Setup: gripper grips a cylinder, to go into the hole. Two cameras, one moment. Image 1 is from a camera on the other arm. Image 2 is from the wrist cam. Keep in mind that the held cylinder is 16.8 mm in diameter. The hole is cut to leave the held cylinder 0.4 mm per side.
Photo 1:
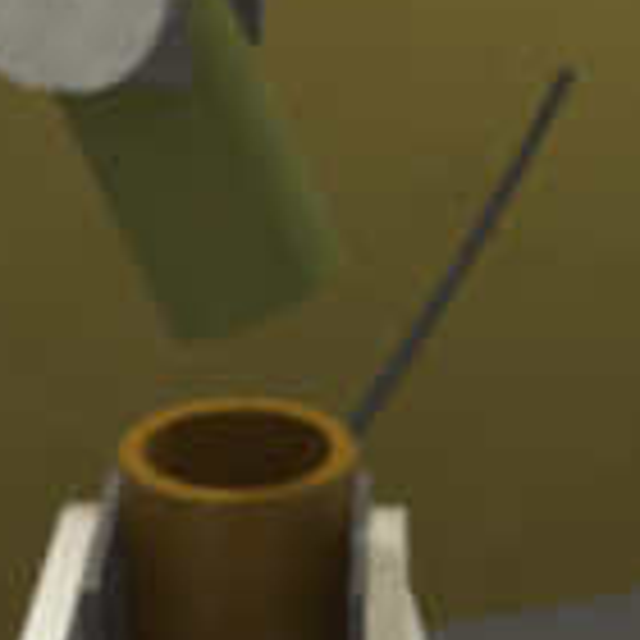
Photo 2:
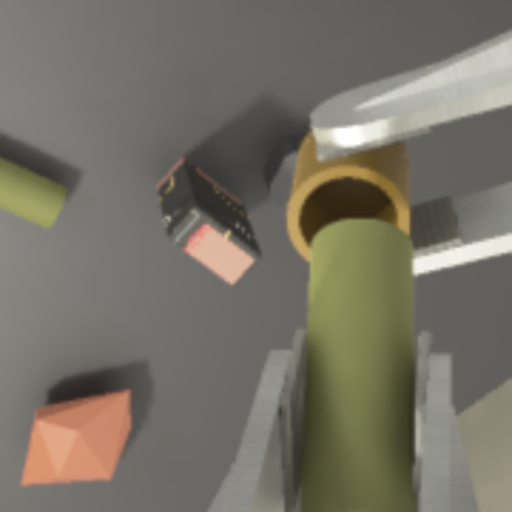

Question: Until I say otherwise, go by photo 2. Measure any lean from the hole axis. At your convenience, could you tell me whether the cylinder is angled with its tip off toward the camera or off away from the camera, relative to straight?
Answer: Toward
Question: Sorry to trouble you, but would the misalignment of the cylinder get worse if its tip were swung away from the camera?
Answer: No
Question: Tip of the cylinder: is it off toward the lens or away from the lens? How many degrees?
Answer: Toward the lens, 25°
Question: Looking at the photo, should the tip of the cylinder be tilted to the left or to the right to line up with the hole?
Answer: To the right.
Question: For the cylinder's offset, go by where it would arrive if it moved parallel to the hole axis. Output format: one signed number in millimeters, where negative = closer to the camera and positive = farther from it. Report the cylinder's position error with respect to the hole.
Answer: -3
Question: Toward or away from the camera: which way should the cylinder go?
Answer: Away from the camera
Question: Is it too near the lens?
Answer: Yes
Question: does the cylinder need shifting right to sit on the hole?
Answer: no
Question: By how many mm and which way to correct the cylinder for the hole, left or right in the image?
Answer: 3 mm left
